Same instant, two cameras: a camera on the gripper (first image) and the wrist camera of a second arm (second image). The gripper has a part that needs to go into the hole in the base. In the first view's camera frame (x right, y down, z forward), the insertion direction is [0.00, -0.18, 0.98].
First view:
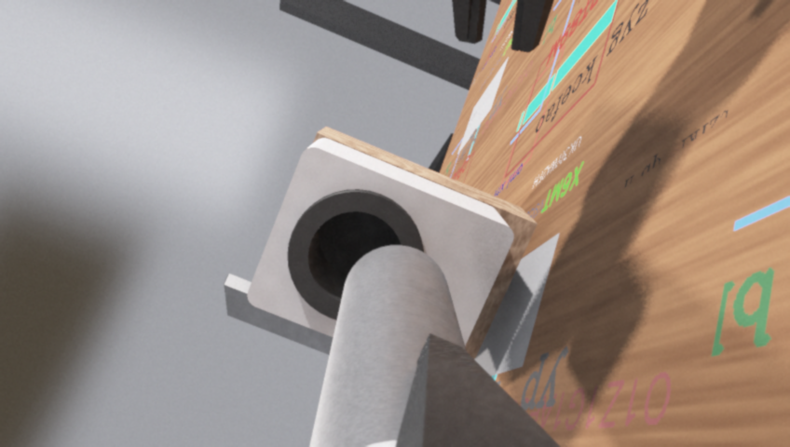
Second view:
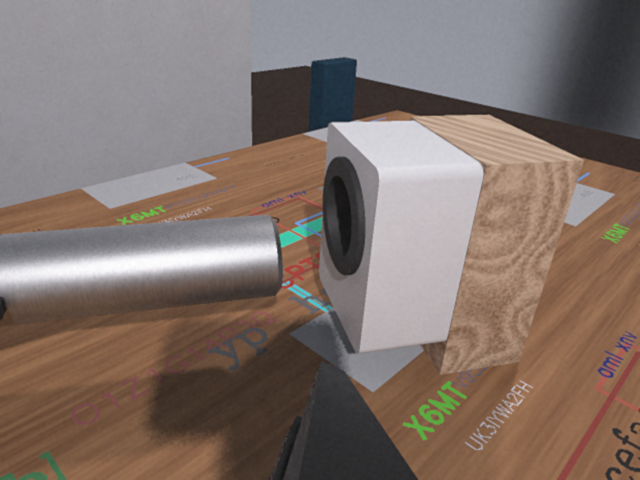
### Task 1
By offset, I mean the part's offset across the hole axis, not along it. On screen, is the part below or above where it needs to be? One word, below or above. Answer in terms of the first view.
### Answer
below
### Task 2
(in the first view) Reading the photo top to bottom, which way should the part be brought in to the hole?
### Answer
Toward the top
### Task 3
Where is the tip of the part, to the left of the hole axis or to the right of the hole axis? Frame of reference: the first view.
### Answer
right
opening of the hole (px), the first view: (355, 258)
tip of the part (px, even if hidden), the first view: (396, 294)
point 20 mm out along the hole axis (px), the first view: (352, 274)
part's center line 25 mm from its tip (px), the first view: (397, 323)
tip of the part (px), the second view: (276, 254)
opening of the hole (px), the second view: (338, 216)
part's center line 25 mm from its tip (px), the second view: (208, 261)
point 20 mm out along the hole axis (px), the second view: (286, 220)
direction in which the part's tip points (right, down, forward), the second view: [0.97, -0.09, 0.24]
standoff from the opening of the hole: 0.0237 m
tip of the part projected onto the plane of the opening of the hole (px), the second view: (336, 249)
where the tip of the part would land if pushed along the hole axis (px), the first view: (395, 273)
